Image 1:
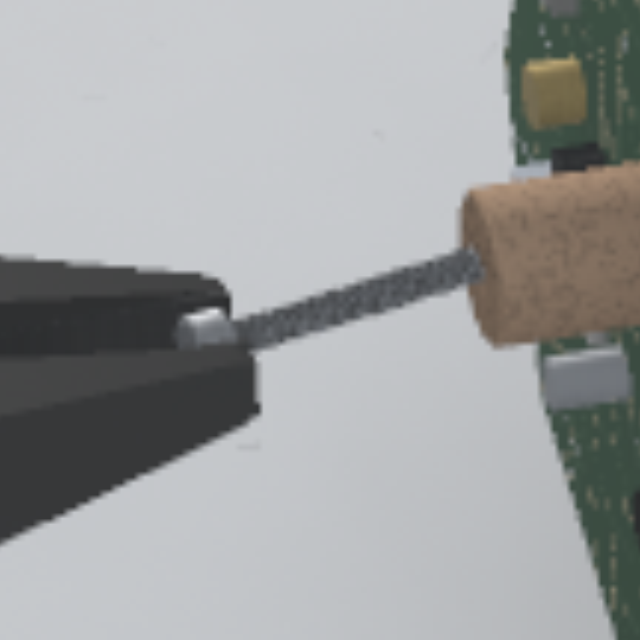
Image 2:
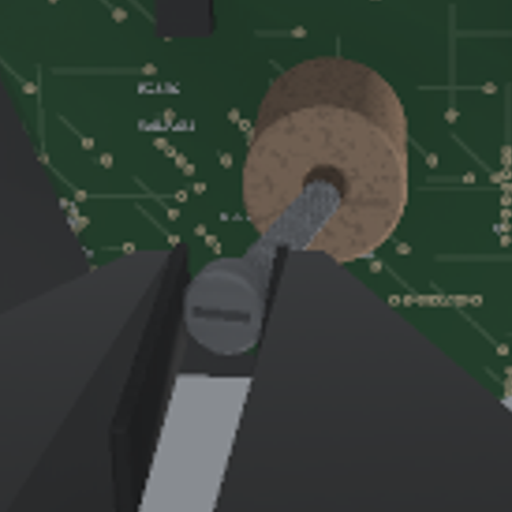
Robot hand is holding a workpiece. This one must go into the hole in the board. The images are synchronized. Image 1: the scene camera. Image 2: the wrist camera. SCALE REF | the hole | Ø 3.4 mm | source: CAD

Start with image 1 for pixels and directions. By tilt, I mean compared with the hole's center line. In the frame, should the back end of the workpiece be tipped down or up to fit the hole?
up

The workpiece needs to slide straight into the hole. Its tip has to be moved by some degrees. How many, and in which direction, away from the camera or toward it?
10 degrees, toward the camera.

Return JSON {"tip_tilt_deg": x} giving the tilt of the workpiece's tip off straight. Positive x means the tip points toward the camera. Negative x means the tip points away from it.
{"tip_tilt_deg": -10}
